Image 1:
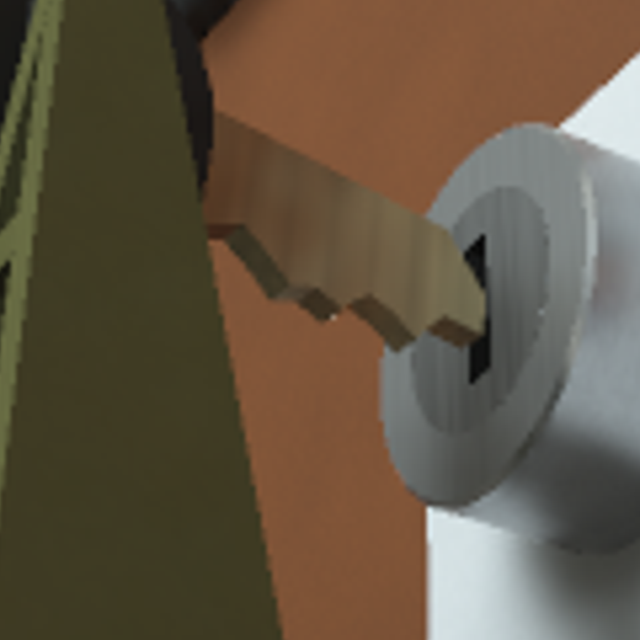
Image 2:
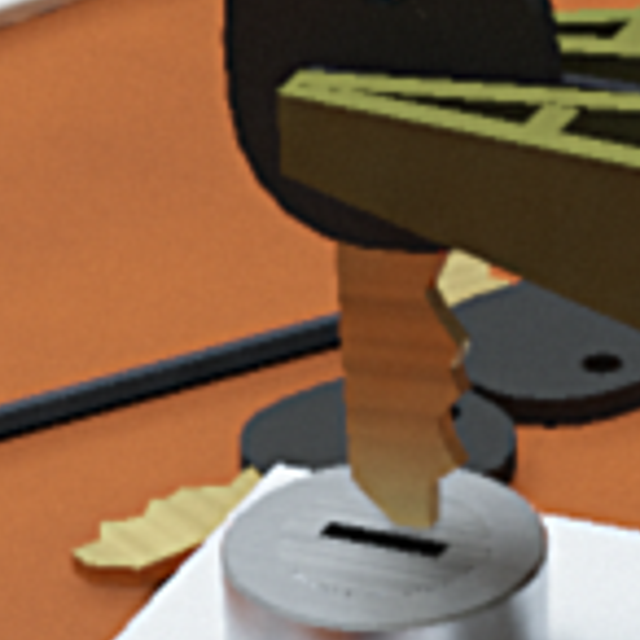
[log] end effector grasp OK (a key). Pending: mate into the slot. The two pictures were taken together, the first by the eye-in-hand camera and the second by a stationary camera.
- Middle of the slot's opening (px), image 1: (478, 307)
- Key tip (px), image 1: (473, 321)
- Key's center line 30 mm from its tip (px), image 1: (44, 104)
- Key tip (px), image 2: (417, 521)
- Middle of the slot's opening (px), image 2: (383, 540)
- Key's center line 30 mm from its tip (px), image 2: (392, 99)
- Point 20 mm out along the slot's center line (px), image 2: (375, 278)
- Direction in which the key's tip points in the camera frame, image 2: [0.07, 0.86, 0.51]
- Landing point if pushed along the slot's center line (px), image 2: (417, 537)
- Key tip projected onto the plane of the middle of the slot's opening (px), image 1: (491, 328)
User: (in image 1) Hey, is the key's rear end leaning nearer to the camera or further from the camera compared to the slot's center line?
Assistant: Nearer
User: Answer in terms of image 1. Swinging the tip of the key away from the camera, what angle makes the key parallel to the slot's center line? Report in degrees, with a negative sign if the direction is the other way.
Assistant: -2
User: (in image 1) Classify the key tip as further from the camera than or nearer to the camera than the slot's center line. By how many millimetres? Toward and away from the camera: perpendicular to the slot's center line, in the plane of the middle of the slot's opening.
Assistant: Nearer, 2.2 mm
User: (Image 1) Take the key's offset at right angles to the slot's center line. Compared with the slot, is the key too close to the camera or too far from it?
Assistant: Too close
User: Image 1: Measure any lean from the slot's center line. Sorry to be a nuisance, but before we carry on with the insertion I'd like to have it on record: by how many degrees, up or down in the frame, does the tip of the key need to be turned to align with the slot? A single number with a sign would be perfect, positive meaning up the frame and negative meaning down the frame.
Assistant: +6°
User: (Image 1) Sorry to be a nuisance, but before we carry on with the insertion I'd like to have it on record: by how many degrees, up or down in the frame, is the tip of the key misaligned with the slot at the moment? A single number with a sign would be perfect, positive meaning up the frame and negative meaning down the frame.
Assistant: -6°
